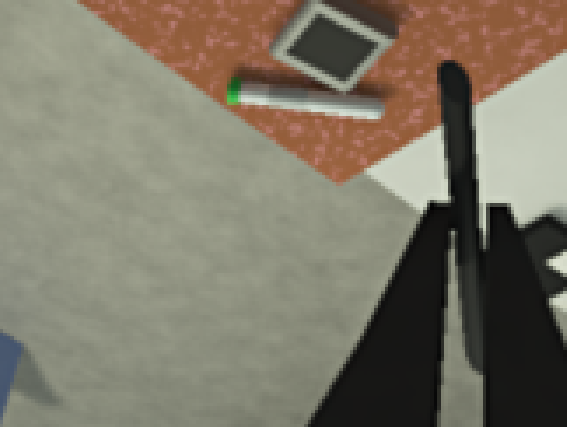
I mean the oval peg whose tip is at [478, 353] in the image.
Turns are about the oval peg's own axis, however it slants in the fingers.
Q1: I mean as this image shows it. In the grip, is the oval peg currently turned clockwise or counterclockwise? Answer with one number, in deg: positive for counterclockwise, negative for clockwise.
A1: 16
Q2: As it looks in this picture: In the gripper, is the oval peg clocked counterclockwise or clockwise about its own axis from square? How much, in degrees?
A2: counterclockwise, 16°
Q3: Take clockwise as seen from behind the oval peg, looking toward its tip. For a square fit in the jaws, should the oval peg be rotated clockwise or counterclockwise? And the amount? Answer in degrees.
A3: clockwise, 16°
